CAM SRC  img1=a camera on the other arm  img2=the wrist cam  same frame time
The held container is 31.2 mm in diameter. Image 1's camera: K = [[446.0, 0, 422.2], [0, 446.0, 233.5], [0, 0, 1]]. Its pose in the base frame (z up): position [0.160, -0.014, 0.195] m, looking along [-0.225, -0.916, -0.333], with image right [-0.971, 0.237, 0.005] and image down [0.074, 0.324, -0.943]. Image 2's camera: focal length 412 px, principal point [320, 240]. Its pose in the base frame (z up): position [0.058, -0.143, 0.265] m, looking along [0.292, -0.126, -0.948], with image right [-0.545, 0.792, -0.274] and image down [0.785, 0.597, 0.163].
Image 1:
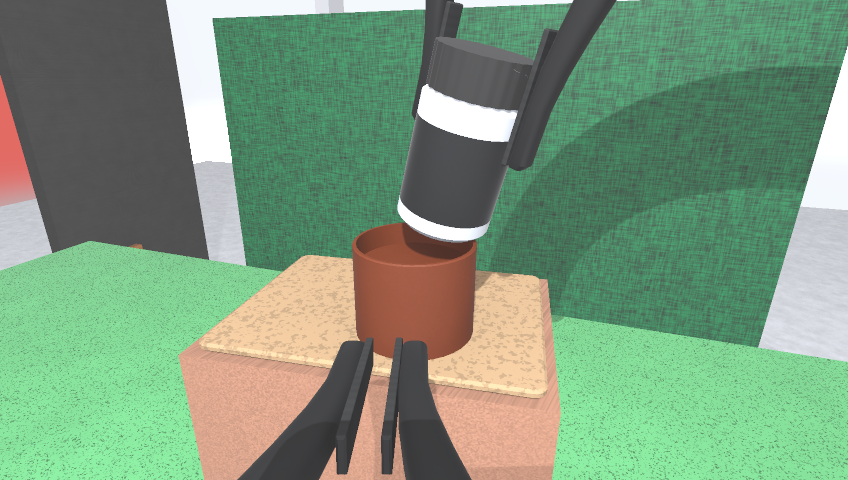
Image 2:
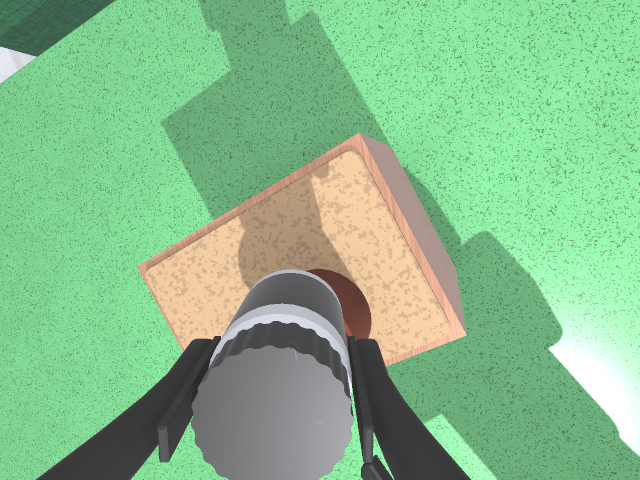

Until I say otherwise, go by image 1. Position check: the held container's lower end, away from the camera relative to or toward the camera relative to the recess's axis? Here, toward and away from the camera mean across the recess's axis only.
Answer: away
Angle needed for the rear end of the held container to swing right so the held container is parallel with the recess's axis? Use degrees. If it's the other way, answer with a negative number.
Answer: -12
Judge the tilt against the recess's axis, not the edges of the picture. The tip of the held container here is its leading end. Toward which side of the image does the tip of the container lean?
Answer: Left
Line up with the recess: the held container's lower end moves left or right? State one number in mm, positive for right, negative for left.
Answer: -8.8
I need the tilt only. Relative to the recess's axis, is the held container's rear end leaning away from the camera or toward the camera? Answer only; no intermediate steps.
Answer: toward
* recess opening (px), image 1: [414, 241]
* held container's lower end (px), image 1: [441, 220]
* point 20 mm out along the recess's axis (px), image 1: [414, 179]
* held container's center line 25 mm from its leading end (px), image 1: [460, 151]
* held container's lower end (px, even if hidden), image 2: [292, 316]
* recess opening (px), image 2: [296, 350]
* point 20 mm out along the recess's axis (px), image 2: [272, 379]
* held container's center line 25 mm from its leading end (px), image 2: [285, 350]
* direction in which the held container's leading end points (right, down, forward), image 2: [0.00, -0.17, 0.99]
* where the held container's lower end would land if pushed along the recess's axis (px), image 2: [296, 312]
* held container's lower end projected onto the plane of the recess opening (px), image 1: [441, 231]
